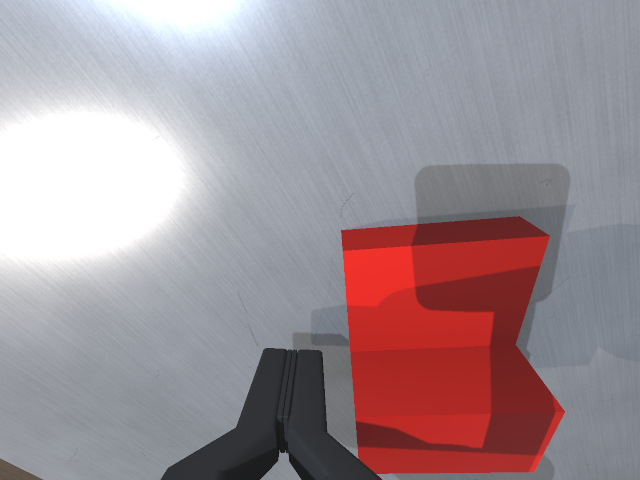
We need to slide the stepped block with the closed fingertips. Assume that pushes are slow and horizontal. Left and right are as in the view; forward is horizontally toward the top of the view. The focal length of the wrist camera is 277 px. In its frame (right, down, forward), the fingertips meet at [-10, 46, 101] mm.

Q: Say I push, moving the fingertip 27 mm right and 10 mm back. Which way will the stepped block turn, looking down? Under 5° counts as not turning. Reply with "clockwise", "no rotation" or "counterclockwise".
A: counterclockwise

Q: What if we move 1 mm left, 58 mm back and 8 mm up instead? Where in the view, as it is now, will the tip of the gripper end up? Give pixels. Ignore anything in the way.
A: [293, 471]

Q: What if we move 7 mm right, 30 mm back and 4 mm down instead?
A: [314, 405]

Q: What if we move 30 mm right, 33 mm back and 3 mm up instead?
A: [368, 429]

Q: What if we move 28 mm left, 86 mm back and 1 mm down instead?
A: [246, 474]
